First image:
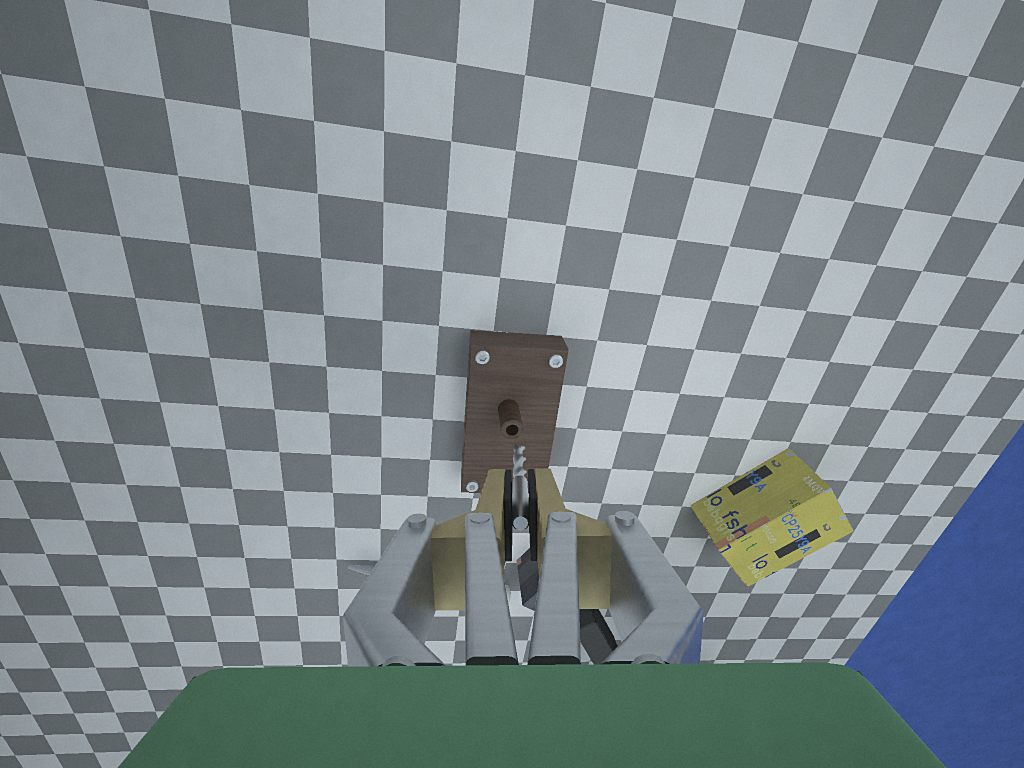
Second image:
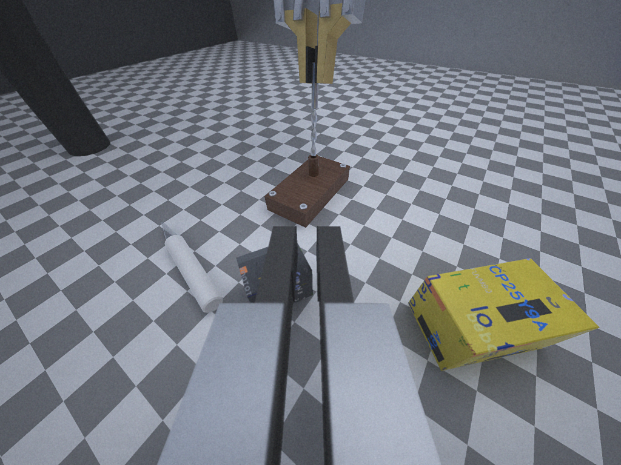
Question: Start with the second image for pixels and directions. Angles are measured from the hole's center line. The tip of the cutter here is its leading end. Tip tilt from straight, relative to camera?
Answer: 17° toward the camera.

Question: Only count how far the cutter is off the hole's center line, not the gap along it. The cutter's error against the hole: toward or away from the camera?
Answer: Toward

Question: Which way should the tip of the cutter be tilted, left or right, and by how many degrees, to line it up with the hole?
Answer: Right, 2 degrees
